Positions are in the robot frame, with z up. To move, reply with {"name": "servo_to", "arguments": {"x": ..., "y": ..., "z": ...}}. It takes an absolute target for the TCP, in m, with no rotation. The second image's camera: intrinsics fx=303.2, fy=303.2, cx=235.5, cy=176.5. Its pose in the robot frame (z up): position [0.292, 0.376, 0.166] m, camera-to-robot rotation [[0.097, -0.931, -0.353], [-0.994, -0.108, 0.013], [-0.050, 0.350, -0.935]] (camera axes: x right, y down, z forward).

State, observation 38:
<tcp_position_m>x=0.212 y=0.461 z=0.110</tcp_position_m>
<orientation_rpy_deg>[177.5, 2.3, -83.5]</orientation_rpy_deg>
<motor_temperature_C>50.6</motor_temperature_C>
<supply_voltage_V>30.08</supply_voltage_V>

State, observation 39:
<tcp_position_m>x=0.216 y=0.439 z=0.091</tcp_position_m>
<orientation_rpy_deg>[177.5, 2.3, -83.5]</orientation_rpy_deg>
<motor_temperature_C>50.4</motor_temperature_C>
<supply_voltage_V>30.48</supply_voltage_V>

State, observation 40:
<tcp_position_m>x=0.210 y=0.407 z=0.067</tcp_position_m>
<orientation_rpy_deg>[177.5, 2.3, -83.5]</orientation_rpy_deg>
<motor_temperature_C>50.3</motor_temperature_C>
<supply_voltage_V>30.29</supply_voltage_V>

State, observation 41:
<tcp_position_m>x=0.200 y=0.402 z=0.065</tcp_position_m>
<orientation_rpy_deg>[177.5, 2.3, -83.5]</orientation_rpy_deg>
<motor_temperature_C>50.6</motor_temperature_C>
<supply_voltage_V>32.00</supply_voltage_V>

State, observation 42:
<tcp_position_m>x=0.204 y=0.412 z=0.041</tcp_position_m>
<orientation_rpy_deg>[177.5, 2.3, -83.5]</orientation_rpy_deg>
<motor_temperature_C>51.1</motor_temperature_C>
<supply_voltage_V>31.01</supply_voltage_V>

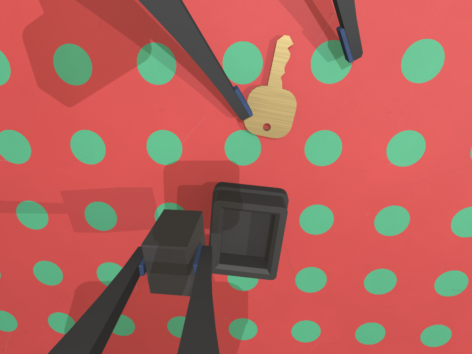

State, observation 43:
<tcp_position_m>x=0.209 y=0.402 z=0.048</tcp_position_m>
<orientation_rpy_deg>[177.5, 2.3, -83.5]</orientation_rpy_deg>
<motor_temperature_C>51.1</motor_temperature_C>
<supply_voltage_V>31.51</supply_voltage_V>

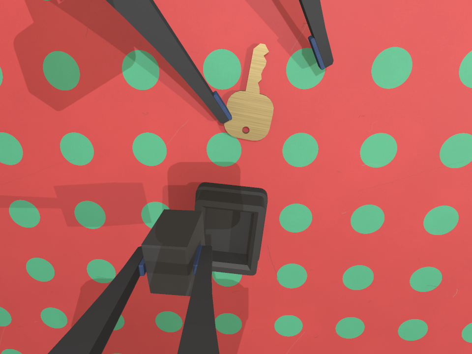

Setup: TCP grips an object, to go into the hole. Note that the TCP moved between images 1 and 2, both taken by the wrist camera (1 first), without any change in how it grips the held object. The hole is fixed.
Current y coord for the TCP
0.402

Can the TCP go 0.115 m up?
{"name": "servo_to", "arguments": {"x": 0.209, "y": 0.402, "z": 0.163}}

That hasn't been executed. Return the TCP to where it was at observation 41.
{"name": "servo_to", "arguments": {"x": 0.200, "y": 0.402, "z": 0.065}}

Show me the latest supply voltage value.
31.51 V
